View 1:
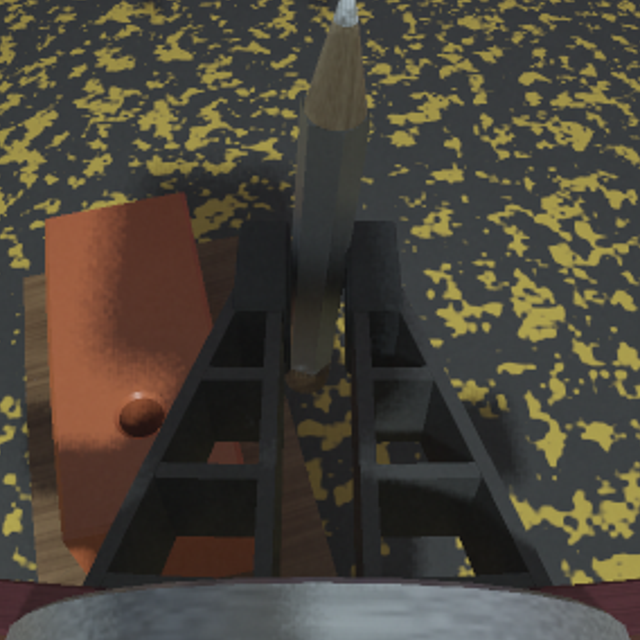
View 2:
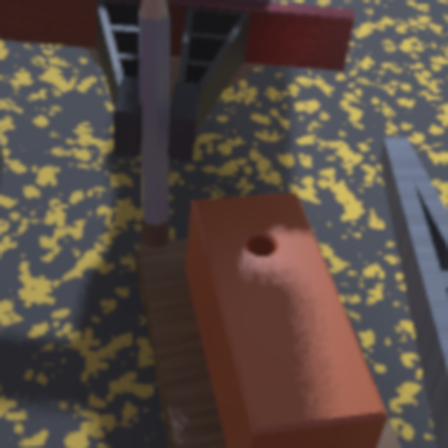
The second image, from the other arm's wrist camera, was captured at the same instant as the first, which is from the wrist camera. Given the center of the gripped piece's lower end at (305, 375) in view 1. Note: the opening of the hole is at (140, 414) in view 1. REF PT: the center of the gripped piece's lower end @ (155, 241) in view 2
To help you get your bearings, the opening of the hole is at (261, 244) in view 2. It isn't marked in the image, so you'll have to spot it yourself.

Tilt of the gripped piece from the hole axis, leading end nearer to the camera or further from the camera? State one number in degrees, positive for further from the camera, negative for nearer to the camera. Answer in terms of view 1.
10.2
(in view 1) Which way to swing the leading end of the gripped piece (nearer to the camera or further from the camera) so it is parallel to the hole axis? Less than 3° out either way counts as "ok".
Nearer
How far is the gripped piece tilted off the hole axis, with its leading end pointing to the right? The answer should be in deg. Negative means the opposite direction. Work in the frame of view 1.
-1.3
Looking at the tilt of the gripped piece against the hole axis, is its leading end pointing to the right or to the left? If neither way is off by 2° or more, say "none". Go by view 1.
none
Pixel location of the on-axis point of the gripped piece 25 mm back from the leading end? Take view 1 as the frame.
(313, 307)
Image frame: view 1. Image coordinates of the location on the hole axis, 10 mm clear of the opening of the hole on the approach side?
(130, 384)
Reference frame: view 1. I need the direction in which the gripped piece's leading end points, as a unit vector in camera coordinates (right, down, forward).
[-0.06, 0.50, 0.86]
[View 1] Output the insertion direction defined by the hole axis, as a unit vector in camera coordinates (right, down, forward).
[0.00, 0.64, 0.77]
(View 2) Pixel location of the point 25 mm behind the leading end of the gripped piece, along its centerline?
(155, 166)
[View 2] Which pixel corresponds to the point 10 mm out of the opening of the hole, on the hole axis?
(265, 219)
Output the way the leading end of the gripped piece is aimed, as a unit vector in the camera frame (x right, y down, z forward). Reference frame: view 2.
[-0.01, 0.88, 0.48]
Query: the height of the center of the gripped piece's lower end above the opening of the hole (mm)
4
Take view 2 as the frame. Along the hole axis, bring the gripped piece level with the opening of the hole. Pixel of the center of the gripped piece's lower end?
(155, 250)
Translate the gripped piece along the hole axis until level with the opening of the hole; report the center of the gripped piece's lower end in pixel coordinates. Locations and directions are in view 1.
(306, 387)
